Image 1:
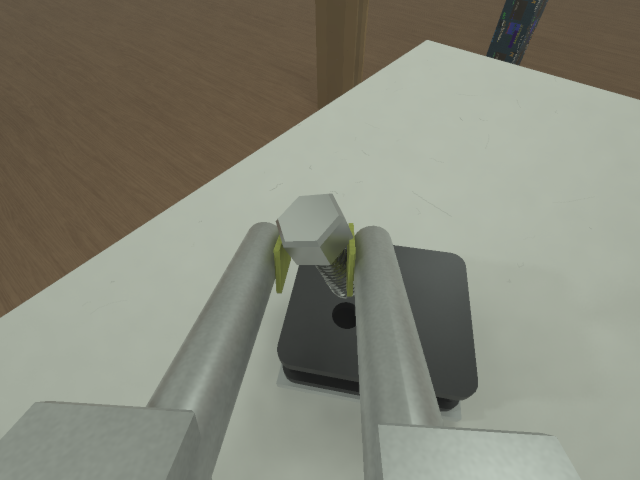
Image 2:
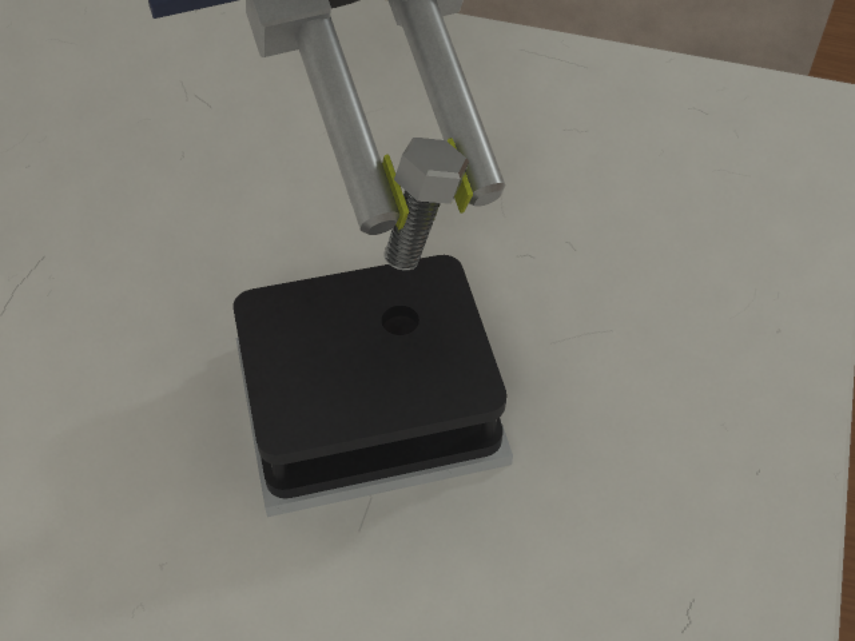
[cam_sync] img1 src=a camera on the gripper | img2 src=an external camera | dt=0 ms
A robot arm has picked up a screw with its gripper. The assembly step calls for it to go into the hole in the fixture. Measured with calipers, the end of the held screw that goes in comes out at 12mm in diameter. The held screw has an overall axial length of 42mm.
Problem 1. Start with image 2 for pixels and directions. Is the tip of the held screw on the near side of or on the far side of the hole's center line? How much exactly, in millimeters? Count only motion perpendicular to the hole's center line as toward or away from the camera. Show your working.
Image 2: leading end at (400, 259), hole at (400, 320)
Image 1: leading end at (346, 284), hole at (346, 315)
Let g be the gap along the axis, d the offset away from image 2's camera, and s the offset to the right in image 2
s ≈ 0.7 mm
In image 2 it looks 19.8 mm out along the axis: 0.62 g + 0.79 d = 19.8
In image 1 it looks 11.2 mm out along the axis: 0.43 g - 0.88 d + 0.21 s = 11.2
Solving: g = 29.5 mm, d = 1.9 mm
Final answer: 1.9 mm to the far side
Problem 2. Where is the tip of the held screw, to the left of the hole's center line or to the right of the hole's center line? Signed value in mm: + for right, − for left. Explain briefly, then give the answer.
Leading end at (400, 259), hole at (400, 320)
Gap along the axis ≈ 29.6 mm
Pushed straight in, it lands at (402, 316)
Its miss has a component of 2.0 px right
Scale that way ≈ 2.9 px/mm
Offset = 2.0 / 2.9 = 0.7 mm
Final answer: 0.7
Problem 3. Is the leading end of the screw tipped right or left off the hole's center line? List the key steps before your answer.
Leading end at (400, 259)
30 mm back along its center line: (426, 186)
If it were straight, that would be at (399, 193)
The difference has a component of 27.4 px right
At about 3.28 px/mm, that's 27.4 / 3.28 = 8.4 mm
Its back end leans asin(8.4 / 30) = 16° that way, so its leading end points left
Final answer: left
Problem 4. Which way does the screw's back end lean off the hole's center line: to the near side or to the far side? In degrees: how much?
9° to the far side
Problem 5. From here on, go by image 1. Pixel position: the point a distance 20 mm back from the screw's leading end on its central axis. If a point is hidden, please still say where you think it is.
(330, 257)
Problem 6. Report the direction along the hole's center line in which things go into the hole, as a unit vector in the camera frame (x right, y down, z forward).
[0.02, 0.62, 0.79]
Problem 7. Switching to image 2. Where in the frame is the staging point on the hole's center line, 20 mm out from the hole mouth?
(399, 282)
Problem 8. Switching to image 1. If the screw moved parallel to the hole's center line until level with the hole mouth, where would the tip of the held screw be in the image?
(343, 318)
